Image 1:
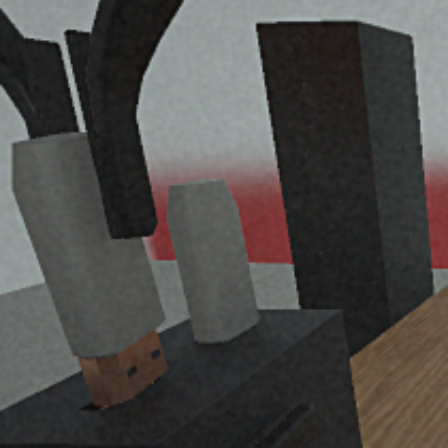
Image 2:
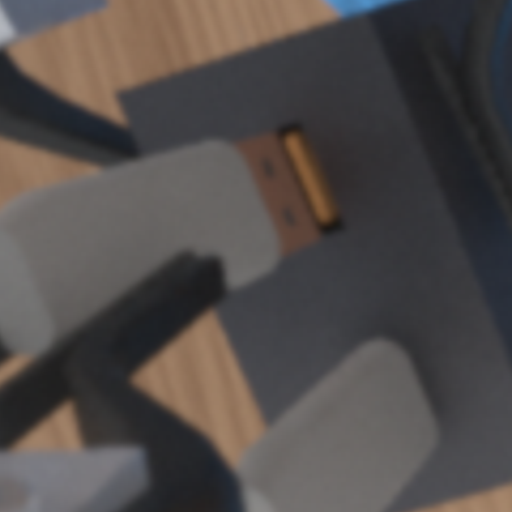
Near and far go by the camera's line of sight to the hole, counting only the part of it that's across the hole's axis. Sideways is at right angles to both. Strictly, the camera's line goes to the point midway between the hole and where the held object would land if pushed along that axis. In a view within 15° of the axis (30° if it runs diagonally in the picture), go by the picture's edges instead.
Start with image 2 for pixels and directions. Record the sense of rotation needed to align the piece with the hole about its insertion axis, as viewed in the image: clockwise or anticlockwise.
clockwise
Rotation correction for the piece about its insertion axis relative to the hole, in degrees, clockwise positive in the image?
+3
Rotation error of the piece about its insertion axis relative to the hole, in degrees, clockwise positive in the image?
-3
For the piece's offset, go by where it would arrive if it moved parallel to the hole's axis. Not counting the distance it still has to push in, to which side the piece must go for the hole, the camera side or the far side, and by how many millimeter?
To the camera side, 2.3 mm.
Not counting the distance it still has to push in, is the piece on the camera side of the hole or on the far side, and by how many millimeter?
On the far side, 2.3 mm.
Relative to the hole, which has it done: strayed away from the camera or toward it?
away
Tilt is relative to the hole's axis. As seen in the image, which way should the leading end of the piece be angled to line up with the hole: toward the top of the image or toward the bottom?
top
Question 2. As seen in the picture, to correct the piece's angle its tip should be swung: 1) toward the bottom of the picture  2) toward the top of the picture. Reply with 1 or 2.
2
